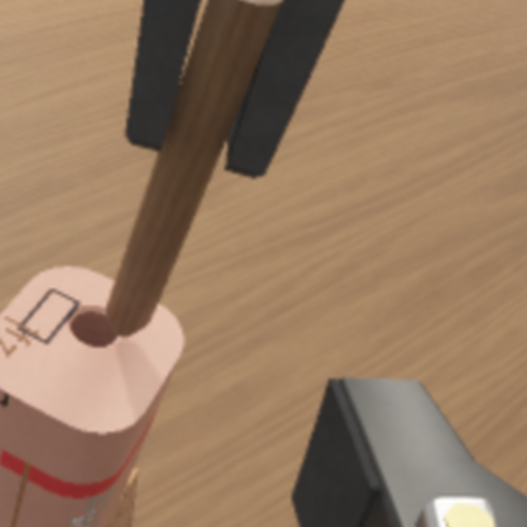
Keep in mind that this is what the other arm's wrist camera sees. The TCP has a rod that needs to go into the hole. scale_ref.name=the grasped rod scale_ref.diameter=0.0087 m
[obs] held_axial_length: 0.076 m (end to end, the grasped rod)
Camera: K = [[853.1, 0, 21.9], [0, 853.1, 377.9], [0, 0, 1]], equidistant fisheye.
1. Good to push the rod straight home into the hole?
Not yet. Tilt the rod's tail end 10° away from the camera, pivoting on its tip. Move the rod 5 mm left. Then push it straight in.
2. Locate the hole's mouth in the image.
(95, 326)
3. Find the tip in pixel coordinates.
(123, 327)
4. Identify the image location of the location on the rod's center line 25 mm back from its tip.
(155, 242)
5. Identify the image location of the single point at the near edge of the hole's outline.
(90, 343)
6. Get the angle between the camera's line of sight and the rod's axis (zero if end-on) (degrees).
36
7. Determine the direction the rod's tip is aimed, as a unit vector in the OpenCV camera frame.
[-0.11, 0.50, 0.86]
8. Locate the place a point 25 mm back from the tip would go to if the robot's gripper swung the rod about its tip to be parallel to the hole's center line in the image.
(154, 224)
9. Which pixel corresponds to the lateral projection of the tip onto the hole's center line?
(96, 320)
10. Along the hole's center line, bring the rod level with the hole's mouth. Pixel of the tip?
(121, 332)
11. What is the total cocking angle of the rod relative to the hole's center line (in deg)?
10
